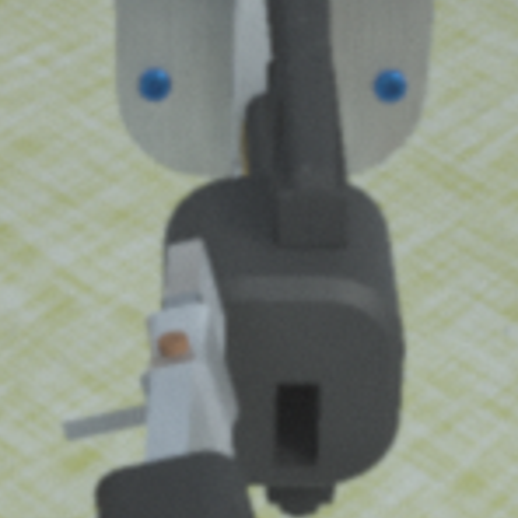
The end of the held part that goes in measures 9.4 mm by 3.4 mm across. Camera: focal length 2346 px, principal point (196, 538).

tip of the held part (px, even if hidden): (196, 281)
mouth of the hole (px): (296, 426)
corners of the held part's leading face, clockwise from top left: (170, 246), (201, 239), (223, 316), (192, 323)
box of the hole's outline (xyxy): [273, 383, 321, 467]
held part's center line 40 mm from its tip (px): (185, 491)
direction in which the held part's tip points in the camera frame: [0.02, -0.55, 0.84]
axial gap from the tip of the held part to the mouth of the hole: 1.5 mm
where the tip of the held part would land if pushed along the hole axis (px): (196, 274)
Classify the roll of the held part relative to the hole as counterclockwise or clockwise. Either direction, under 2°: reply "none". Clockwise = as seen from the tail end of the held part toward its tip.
counterclockwise
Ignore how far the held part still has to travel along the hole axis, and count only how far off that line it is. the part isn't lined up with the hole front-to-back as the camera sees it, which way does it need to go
back, away from the camera
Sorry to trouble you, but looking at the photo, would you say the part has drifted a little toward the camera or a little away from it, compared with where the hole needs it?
toward
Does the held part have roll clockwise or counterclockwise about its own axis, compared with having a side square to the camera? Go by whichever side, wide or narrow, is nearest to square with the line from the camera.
counterclockwise
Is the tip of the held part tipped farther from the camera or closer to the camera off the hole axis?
farther
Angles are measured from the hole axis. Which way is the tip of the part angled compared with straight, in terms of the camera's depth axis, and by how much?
Away from the camera, 3.3°
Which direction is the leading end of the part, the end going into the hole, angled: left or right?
right
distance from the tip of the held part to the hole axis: 21.5 mm
